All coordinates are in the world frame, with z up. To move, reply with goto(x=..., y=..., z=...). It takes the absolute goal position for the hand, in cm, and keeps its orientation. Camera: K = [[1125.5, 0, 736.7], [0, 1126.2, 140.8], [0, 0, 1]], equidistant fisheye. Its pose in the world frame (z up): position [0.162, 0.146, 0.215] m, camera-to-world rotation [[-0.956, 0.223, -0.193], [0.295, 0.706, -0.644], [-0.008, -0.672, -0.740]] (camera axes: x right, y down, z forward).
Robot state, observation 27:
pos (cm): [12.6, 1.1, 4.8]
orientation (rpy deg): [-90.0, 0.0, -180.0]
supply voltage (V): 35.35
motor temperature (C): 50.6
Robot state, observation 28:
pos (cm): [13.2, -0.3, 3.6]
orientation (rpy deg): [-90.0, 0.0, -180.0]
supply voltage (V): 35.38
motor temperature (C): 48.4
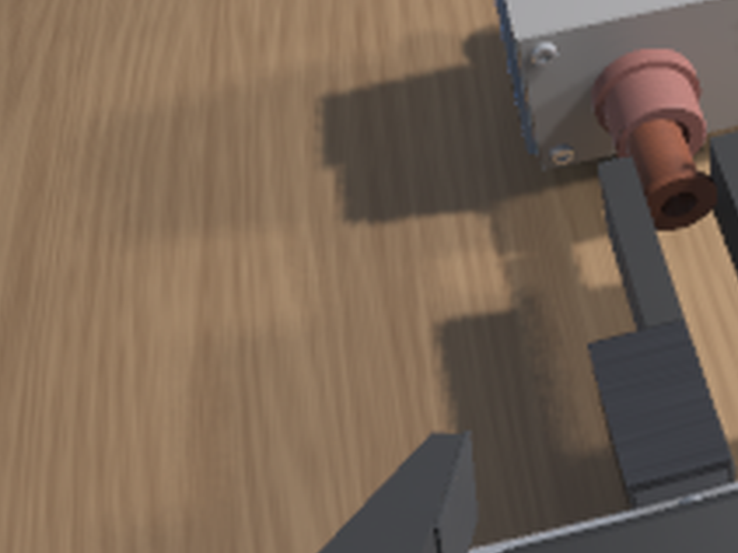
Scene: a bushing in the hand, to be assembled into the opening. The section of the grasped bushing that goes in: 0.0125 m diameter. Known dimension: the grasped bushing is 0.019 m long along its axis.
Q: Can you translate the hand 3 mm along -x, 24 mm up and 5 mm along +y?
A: goto(x=12.9, y=0.2, z=6.0)

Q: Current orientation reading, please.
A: [-90.0, 0.0, -180.0]

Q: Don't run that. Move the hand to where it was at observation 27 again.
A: goto(x=12.6, y=1.1, z=4.8)

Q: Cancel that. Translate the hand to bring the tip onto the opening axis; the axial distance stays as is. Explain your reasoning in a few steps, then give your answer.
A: Now at [13.2, -0.3, 3.6]
Move by [-0.2, 0.0, -0.3]
x: 13.2 - 0.2 = 13.0
y: -0.3 + 0.0 = -0.3
z: 3.6 - 0.3 = 3.3
Answer: goto(x=13.0, y=-0.3, z=3.3)
